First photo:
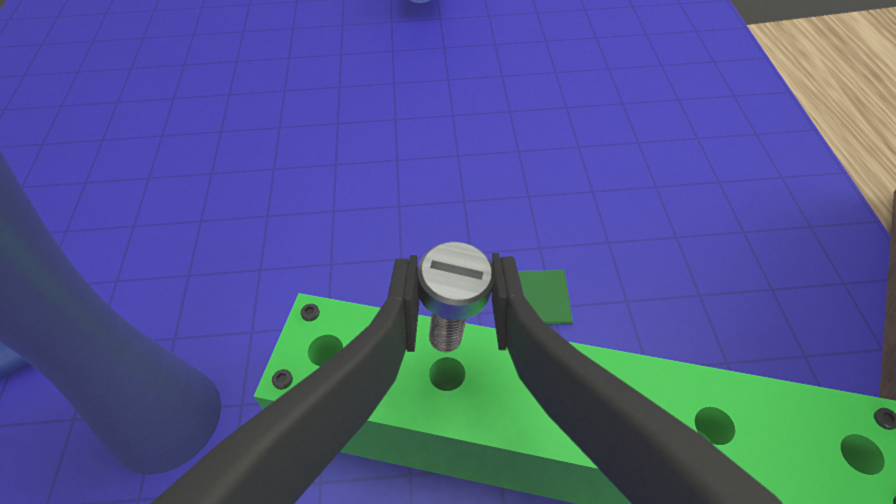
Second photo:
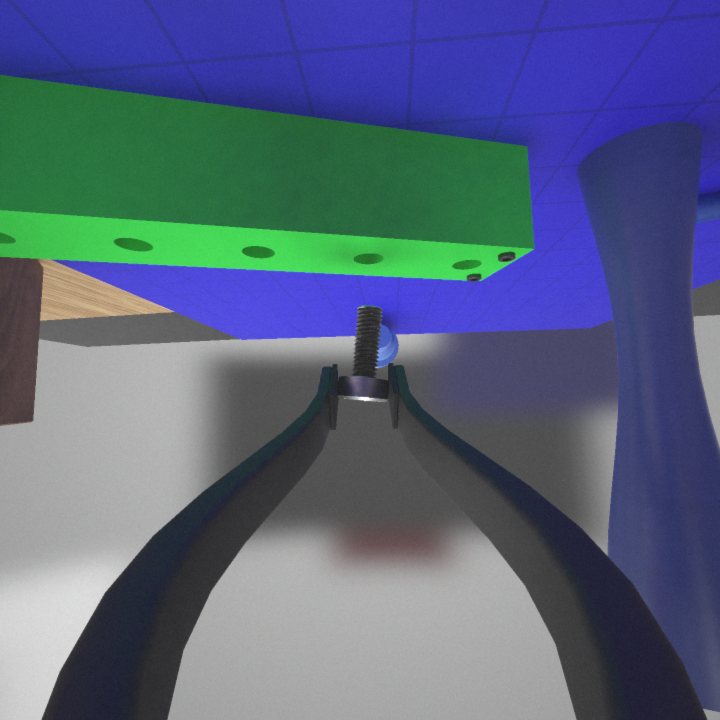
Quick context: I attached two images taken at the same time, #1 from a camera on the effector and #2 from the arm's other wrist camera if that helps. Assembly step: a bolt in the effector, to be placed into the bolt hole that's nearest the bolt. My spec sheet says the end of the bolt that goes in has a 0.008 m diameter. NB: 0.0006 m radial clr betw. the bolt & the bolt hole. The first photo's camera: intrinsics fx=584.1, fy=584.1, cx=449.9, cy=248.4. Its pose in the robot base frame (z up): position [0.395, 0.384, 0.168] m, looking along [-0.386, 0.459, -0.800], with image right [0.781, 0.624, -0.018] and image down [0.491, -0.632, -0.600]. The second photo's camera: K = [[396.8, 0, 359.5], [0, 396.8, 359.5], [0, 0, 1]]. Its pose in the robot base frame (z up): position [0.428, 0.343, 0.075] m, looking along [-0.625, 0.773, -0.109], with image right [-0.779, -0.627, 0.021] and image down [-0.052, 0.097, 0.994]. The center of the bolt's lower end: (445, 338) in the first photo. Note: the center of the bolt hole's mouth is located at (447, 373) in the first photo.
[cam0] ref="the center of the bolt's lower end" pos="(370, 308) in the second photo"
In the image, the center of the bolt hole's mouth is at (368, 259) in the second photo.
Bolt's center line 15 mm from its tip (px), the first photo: (450, 304)
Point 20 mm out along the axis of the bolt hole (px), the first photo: (445, 335)
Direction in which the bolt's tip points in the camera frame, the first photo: [-0.09, 0.60, 0.80]
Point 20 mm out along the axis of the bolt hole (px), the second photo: (370, 324)
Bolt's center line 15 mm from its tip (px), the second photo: (366, 357)
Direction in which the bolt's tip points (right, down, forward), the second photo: [0.09, -0.99, 0.11]
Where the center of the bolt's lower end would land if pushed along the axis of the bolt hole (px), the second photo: (369, 261)
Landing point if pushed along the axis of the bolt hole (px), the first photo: (446, 365)

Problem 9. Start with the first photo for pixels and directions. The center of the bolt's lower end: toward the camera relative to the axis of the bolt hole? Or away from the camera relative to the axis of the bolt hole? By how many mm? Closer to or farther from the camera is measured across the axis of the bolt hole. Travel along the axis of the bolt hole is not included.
Away, 2.2 mm

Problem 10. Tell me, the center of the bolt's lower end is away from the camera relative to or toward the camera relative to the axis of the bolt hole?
Away

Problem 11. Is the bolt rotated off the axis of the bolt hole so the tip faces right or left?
Left

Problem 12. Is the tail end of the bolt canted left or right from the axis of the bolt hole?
Right
